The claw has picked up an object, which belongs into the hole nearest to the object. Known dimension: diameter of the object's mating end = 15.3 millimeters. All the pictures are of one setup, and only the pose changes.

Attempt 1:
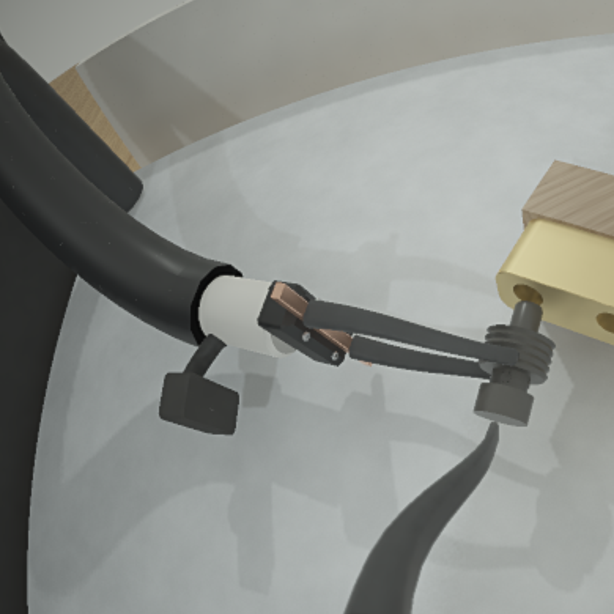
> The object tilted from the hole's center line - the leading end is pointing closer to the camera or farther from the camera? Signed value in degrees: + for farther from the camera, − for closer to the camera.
-7
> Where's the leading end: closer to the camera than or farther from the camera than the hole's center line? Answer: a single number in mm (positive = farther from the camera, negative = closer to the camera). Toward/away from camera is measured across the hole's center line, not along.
2
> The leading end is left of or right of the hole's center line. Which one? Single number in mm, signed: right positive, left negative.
4
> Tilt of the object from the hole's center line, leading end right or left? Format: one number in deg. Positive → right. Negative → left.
-13

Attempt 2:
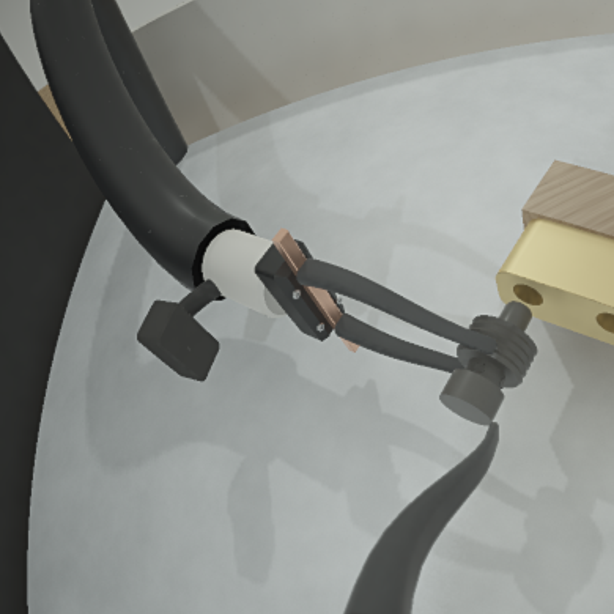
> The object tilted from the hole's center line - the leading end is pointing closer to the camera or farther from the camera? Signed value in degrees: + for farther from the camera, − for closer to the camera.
0
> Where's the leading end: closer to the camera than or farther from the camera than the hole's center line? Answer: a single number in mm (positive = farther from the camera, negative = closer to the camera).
0
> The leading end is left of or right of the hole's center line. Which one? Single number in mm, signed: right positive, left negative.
0
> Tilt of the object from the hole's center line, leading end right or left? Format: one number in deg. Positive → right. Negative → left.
0

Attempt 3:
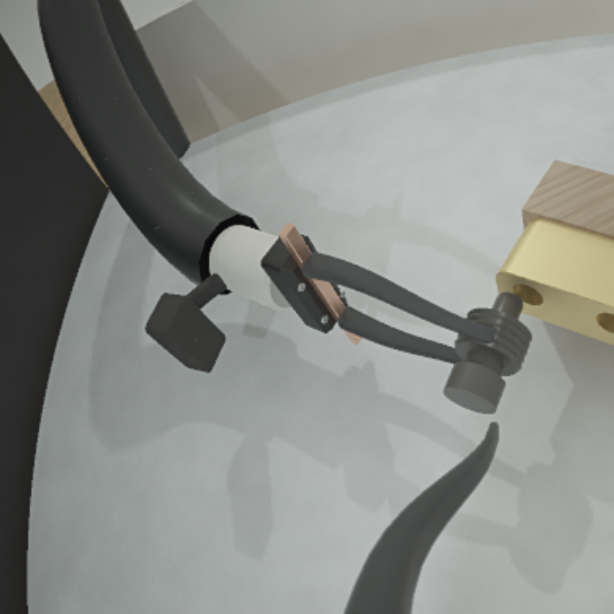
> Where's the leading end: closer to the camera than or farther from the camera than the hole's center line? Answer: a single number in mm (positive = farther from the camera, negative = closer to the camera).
8
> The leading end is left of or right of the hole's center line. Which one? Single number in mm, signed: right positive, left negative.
-7
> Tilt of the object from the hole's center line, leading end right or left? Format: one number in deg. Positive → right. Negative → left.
-6

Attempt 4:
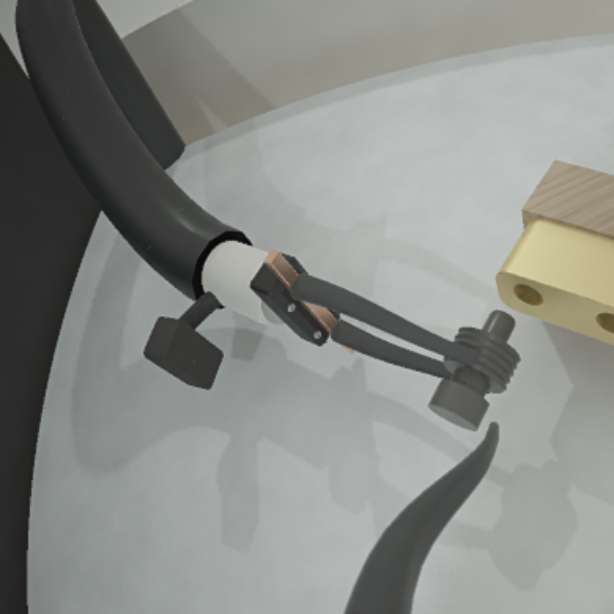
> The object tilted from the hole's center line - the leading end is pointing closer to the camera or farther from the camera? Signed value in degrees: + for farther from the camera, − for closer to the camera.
-4
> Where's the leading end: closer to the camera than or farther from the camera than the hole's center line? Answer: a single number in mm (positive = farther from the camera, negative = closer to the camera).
12
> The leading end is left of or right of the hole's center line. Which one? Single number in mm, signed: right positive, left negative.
-5
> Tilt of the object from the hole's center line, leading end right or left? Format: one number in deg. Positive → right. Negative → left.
-2

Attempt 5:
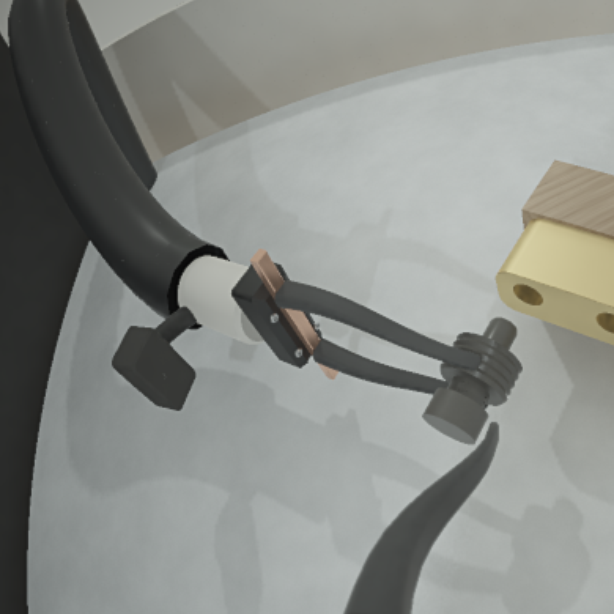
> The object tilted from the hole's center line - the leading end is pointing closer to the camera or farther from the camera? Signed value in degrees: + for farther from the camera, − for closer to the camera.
0
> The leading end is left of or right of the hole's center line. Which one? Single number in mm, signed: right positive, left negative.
-3
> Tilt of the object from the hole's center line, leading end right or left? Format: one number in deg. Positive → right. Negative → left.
0

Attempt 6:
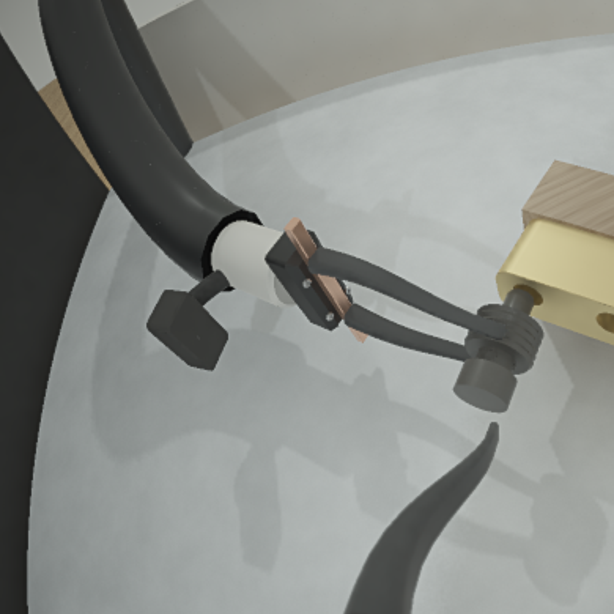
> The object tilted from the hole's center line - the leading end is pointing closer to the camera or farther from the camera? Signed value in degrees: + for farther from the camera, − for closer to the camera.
2
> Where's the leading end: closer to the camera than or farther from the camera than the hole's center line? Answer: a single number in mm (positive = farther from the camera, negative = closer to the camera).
2
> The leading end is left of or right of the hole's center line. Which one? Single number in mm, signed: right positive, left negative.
-2
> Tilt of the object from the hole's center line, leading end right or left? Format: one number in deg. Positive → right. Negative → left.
-6

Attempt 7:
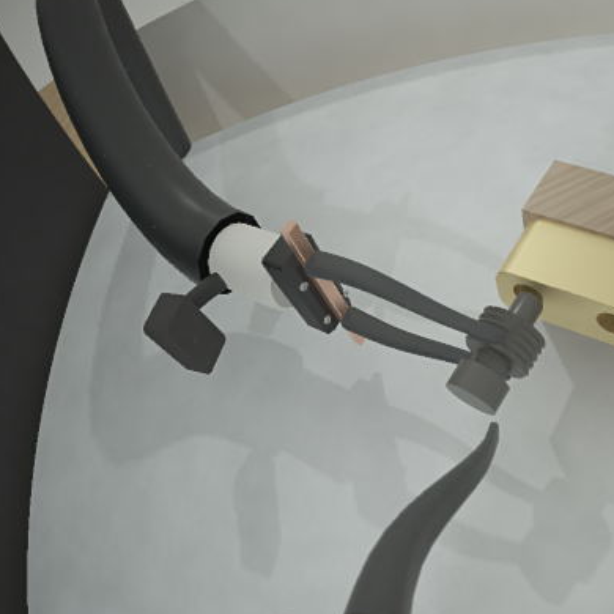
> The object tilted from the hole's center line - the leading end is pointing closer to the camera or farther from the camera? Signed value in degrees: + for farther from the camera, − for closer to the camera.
-6
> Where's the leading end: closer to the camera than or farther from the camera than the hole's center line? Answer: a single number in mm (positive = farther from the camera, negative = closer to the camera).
-4
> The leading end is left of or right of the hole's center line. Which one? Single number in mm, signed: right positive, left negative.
3
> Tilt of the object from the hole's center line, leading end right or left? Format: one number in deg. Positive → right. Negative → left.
3

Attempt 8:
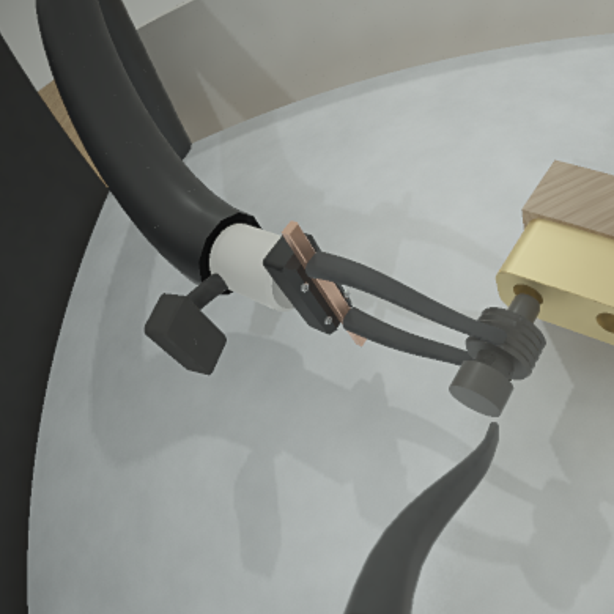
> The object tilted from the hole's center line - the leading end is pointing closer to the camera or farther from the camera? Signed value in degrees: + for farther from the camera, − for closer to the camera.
0
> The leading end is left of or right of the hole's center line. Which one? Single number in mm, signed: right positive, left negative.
2
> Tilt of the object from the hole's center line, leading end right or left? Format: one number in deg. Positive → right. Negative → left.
0
